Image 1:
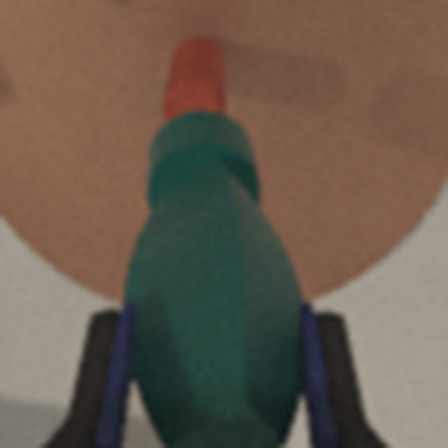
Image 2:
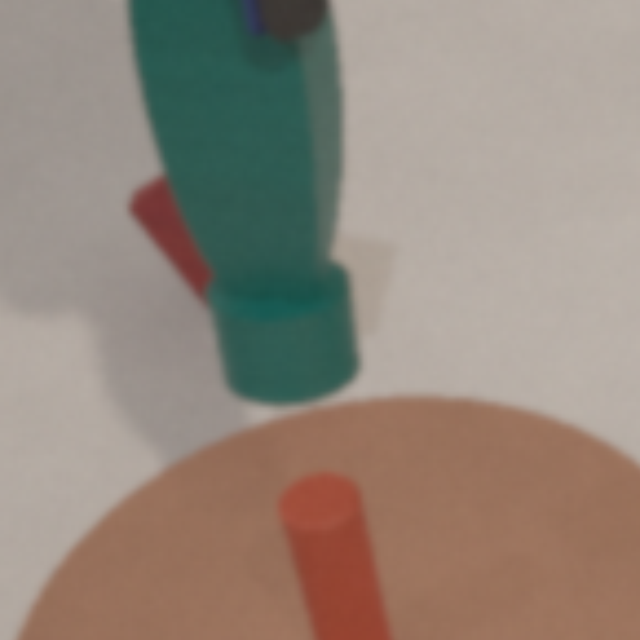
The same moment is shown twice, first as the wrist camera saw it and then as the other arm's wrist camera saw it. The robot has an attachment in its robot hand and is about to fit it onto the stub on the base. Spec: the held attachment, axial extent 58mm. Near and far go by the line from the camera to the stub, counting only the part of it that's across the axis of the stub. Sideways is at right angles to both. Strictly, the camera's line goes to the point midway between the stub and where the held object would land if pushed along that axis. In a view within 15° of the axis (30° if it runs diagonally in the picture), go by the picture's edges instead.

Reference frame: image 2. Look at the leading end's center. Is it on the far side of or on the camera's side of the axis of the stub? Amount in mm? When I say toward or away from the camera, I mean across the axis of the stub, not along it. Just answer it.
Far side, 2.0 mm
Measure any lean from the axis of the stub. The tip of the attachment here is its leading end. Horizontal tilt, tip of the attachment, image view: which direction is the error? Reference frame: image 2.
Left
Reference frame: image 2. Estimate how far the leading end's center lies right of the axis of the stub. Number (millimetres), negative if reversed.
0.6
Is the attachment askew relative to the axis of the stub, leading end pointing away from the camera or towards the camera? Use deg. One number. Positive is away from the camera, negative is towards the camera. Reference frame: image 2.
-6
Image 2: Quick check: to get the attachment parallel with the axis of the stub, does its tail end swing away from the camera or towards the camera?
Towards
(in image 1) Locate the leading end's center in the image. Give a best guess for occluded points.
(201, 158)
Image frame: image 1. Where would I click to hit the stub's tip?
(194, 109)
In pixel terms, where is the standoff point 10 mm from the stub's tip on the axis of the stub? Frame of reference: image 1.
(192, 129)
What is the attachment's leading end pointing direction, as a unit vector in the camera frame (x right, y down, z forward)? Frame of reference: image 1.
[-0.05, -0.39, 0.92]
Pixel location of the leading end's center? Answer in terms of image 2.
(293, 370)
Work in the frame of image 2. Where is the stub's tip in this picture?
(318, 496)
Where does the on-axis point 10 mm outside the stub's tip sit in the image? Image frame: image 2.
(303, 435)
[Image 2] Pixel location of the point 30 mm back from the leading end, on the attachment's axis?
(250, 114)
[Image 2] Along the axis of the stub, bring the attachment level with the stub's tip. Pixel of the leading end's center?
(321, 484)
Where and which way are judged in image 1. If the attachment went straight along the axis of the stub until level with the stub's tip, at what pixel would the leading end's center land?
(203, 119)
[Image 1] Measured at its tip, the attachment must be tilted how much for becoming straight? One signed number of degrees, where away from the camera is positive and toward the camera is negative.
+6°
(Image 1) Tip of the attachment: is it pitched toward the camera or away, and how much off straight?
Toward, 6°
